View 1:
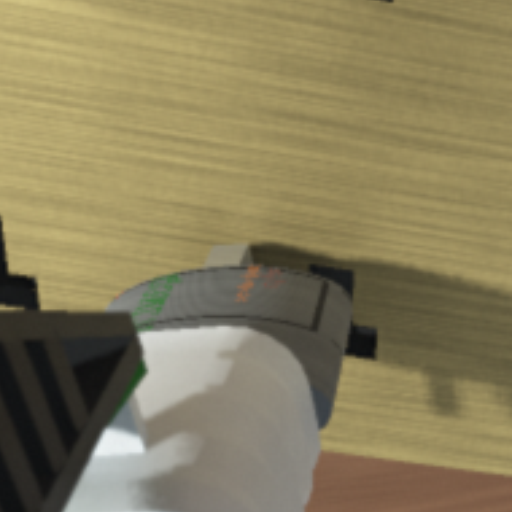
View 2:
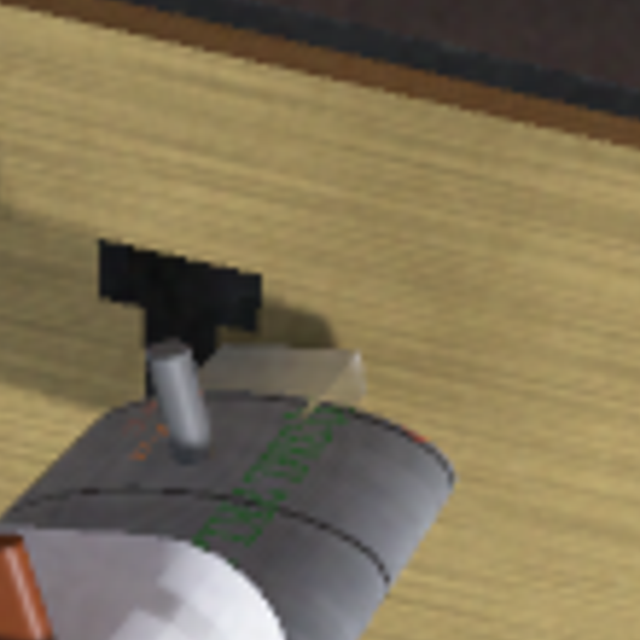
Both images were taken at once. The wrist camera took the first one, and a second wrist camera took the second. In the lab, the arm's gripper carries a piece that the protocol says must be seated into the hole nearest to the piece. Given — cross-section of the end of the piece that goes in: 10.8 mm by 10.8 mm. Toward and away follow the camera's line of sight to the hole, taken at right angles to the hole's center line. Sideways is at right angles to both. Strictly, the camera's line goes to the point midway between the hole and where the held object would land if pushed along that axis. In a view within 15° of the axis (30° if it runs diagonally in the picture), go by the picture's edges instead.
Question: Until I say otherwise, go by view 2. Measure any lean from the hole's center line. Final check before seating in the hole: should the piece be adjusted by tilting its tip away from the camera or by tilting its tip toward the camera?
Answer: It should be adjusted by tilting its tip 4° away from the camera.

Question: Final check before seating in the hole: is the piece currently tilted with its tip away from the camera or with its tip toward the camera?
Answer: It is tilted with its tip 4° toward the camera.

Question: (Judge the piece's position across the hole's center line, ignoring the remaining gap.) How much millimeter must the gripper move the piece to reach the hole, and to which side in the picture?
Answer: 10.5 mm to the left

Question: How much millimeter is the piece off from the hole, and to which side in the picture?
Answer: 10.5 mm to the right

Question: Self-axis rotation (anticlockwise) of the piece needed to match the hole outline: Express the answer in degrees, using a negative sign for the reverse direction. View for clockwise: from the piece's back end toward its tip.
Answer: -12

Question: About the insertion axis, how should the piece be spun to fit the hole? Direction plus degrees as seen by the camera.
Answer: CW 12°
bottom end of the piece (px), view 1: (241, 284)
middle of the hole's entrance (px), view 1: (330, 311)
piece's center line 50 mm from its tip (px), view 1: (160, 485)
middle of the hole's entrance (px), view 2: (180, 333)
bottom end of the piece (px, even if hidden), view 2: (307, 412)
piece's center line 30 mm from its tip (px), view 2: (145, 613)
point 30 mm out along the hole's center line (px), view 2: (27, 514)
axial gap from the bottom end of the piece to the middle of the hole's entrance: 2.4 mm
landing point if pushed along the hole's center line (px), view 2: (316, 399)
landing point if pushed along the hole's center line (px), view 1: (245, 277)

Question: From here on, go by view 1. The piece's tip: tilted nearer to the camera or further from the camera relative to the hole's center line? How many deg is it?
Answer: further, 4°
